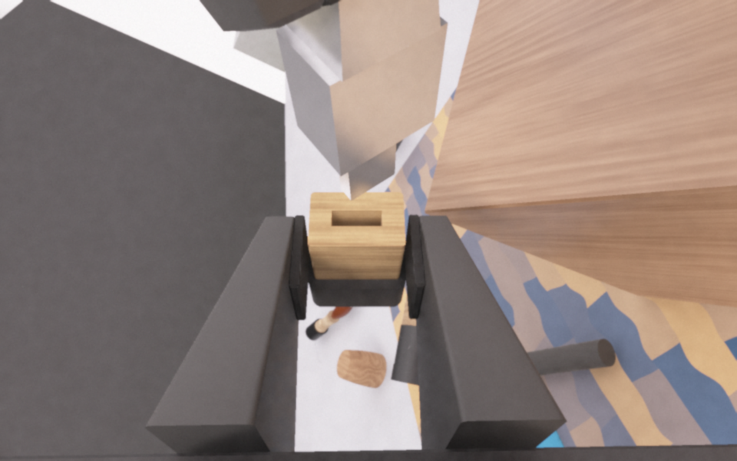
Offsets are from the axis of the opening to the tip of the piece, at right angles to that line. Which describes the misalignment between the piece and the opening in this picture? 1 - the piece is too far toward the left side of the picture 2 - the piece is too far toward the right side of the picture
2

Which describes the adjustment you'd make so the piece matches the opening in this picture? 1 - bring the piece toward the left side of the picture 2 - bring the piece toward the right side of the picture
1

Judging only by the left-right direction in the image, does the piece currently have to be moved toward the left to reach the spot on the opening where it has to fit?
Yes

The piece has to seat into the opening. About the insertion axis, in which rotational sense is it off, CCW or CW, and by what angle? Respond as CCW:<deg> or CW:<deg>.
CCW:36

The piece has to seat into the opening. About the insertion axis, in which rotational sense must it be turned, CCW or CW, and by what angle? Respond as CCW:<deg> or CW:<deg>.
CW:36

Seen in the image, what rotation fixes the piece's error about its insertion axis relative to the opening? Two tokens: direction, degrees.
clockwise 36

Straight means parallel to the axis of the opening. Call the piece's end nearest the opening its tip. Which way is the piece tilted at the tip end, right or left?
Right

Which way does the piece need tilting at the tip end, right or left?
Left
